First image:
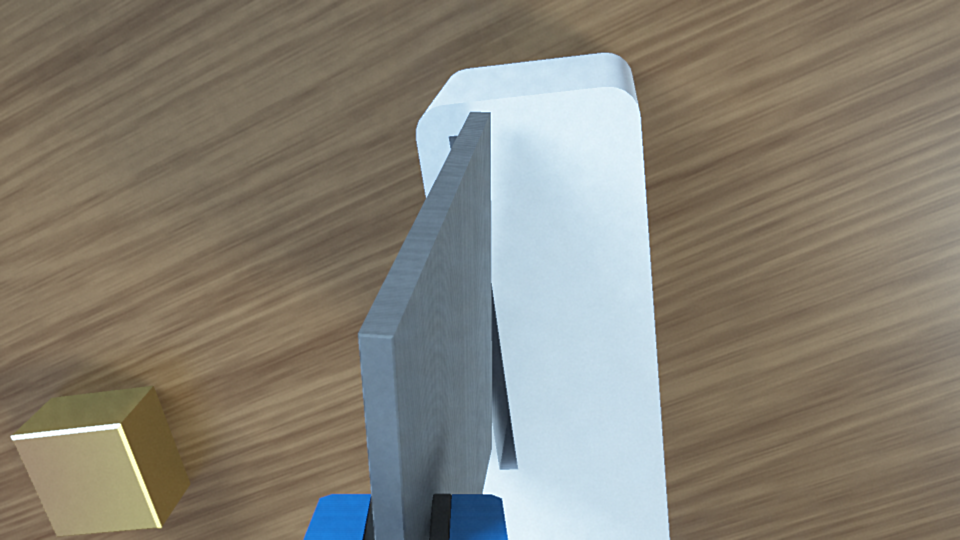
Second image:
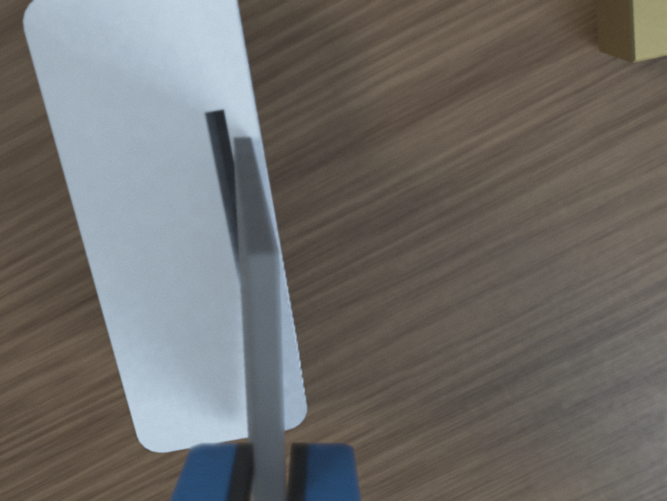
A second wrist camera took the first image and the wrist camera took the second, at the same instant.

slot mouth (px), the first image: (486, 315)
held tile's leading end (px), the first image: (482, 295)
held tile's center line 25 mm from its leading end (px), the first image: (460, 370)
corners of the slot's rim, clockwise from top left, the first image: (448, 136), (470, 134), (518, 469), (499, 470)
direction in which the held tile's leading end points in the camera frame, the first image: [0.14, -0.46, 0.88]
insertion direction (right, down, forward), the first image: [0.11, -0.40, 0.91]
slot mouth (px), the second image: (246, 273)
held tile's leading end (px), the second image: (249, 300)
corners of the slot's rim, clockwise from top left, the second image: (204, 112), (224, 109), (281, 410), (264, 413)
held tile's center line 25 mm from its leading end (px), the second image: (255, 352)
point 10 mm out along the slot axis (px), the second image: (246, 293)
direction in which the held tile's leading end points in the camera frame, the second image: [-0.14, -0.31, 0.94]
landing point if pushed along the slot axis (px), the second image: (249, 295)
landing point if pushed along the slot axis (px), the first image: (483, 289)
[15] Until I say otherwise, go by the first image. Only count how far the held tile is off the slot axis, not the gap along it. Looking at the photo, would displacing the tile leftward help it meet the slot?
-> No
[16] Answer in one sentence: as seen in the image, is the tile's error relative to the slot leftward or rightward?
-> Its error is leftward.
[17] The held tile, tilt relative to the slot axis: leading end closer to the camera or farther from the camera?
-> closer
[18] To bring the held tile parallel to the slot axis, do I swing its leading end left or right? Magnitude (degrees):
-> 1° left
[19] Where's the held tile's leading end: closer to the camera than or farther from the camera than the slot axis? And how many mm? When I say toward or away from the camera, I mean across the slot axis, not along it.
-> 5 mm closer
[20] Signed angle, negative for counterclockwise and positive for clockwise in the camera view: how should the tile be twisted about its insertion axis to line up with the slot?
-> -8°
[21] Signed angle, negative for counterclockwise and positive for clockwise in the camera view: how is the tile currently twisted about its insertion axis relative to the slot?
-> 8°
